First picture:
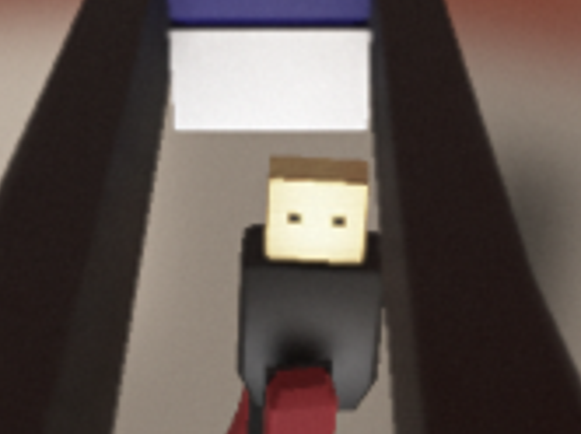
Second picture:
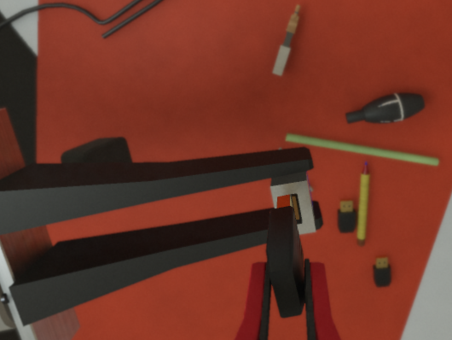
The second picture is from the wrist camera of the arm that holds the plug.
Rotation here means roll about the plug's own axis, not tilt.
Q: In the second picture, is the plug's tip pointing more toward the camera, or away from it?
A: away

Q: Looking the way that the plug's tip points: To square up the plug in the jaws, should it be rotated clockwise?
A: yes

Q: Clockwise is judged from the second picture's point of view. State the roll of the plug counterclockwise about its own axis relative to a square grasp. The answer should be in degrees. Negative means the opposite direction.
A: 12

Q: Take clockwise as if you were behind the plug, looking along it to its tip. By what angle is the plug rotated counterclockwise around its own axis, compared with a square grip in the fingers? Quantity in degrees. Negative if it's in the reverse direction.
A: 12

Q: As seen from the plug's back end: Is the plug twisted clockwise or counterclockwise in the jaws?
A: counterclockwise
